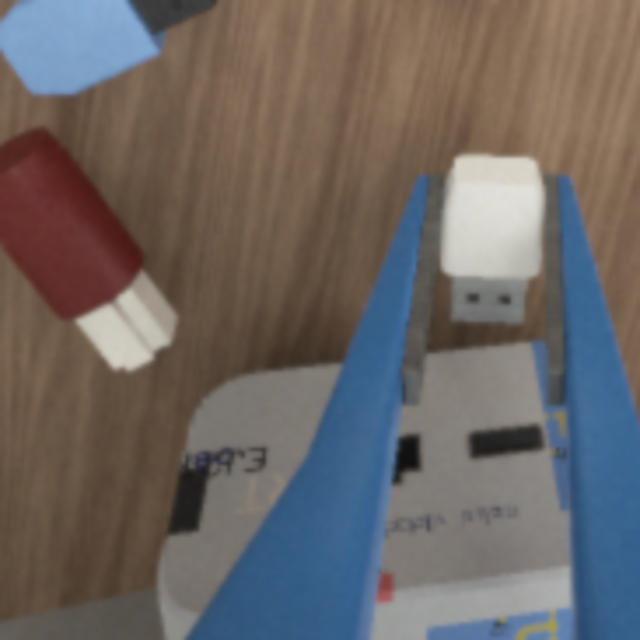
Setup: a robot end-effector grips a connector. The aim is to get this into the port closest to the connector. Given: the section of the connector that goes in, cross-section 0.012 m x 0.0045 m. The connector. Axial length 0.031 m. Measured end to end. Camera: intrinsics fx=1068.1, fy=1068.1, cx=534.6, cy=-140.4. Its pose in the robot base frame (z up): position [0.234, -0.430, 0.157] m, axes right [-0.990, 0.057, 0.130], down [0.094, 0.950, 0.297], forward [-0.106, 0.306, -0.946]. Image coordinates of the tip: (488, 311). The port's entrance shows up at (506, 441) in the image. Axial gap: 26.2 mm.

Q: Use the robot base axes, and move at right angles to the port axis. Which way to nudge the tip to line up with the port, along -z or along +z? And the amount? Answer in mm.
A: 1.8 mm +z

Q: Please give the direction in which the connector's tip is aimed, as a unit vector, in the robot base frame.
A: [0.09, 0.98, -0.17]

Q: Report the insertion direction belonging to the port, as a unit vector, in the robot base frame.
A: [0.04, 1.00, 0.00]

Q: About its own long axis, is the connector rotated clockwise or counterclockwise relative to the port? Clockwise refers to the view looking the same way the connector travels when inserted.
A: clockwise

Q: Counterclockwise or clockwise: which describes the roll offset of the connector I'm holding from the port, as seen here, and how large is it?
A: Clockwise, 7°.

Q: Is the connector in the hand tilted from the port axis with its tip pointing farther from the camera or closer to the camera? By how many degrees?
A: 10 degrees farther

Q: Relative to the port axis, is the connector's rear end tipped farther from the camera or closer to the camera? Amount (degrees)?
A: 10 degrees closer

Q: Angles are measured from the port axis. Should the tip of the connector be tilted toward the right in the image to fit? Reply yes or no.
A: yes

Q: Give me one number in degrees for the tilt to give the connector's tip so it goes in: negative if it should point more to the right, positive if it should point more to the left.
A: -4°

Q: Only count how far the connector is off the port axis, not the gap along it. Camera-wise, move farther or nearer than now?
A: Nearer

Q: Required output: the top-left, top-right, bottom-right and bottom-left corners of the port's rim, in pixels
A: (468, 433), (540, 424), (544, 449), (470, 458)

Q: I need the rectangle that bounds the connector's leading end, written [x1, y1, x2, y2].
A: [451, 299, 523, 324]

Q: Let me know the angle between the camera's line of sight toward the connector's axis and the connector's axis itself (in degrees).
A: 40

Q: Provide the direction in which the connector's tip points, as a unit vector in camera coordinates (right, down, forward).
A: [-0.06, 0.89, 0.45]

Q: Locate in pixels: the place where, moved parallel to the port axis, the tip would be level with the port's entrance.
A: (493, 434)
